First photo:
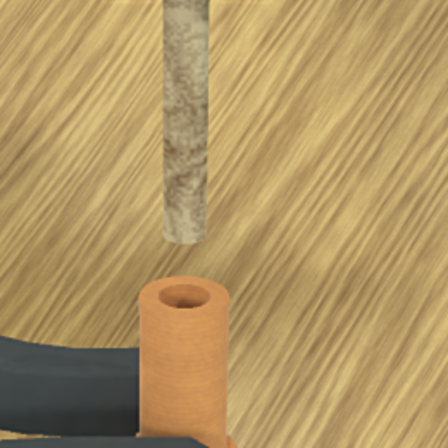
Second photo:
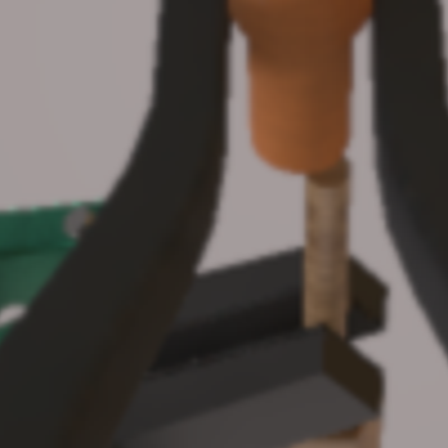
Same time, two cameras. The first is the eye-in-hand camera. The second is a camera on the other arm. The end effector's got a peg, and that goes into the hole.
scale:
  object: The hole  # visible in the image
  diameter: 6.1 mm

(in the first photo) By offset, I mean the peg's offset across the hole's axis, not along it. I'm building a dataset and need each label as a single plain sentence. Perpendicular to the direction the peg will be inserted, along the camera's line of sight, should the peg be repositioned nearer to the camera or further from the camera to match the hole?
It should be repositioned nearer to the camera.
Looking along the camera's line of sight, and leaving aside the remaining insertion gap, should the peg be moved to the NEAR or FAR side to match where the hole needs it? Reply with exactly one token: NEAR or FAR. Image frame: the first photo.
NEAR
